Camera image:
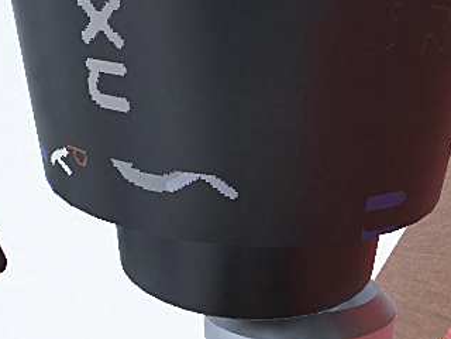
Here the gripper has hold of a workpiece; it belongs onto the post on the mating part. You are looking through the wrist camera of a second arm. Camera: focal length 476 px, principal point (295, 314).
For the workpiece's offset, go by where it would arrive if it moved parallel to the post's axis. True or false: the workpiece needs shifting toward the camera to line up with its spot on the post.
True
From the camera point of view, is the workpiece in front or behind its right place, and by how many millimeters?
Behind, 2 mm
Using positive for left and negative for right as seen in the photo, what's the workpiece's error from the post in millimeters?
+5 mm
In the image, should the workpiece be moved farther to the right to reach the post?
Yes
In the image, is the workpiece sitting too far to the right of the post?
No
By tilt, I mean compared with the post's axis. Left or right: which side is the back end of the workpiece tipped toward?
Right
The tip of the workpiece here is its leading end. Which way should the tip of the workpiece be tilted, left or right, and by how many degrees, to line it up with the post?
Right, 4 degrees
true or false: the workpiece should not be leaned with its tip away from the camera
true
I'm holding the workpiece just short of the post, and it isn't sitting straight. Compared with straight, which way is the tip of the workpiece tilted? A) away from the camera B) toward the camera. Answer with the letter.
A
